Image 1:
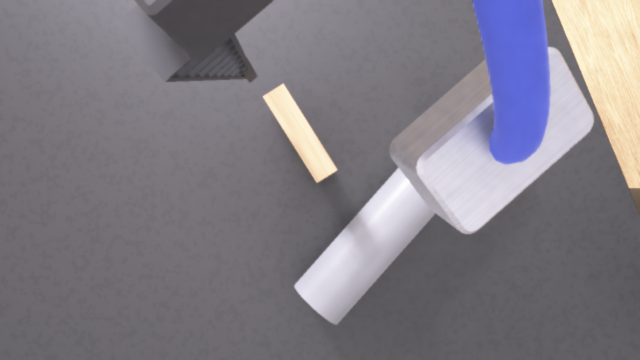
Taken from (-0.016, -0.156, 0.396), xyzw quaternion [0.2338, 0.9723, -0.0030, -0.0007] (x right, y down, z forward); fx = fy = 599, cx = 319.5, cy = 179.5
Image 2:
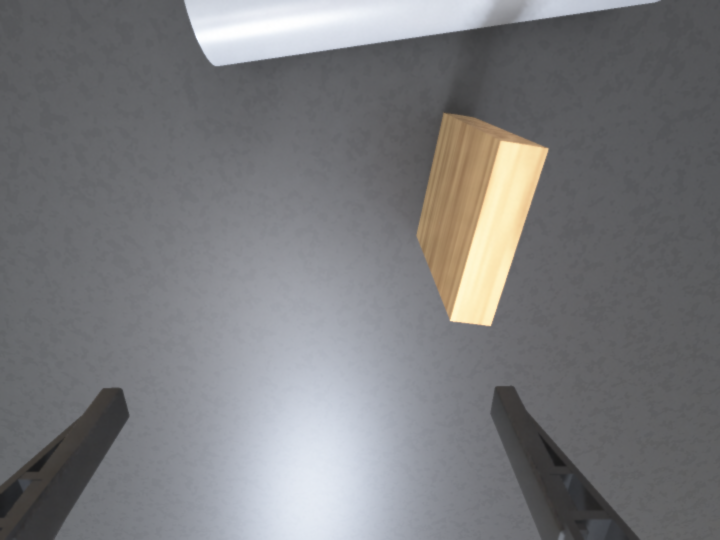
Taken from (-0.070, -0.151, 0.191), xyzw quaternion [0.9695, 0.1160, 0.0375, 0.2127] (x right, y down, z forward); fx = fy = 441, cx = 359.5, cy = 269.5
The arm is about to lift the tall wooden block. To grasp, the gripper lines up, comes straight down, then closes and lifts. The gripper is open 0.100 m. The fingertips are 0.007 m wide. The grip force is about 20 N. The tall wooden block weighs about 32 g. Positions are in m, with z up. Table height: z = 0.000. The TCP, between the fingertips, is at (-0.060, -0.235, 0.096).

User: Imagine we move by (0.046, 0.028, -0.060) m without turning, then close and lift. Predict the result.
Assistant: It's held firmly, and lifts cleanly.

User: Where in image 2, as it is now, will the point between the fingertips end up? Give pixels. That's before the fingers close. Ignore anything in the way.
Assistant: (454, 259)

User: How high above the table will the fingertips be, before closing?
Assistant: 0.037 m
